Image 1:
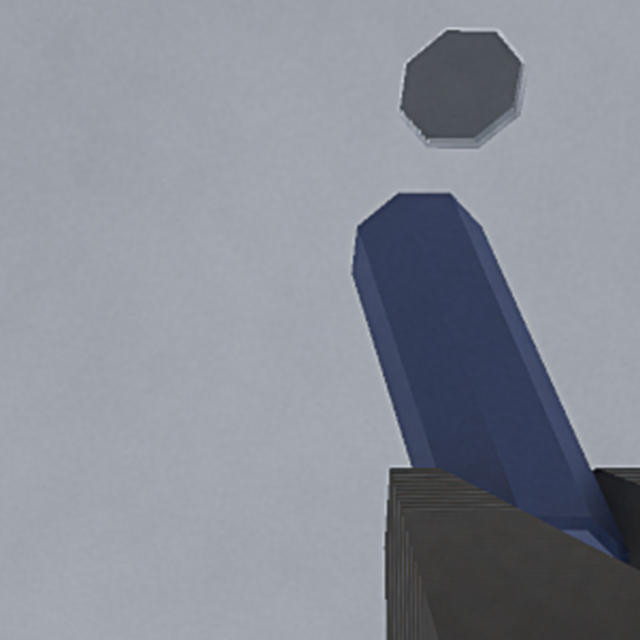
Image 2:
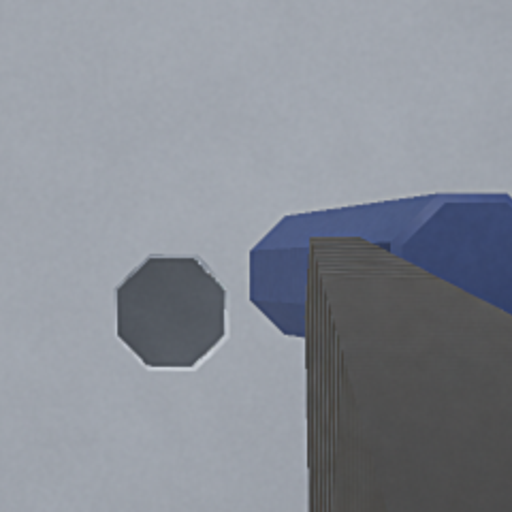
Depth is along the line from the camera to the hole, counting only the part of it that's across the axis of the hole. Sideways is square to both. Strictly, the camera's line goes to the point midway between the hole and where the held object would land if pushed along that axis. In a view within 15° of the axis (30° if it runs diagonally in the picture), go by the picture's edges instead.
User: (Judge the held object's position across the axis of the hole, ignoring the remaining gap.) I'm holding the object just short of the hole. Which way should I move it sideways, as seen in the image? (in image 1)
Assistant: Right.
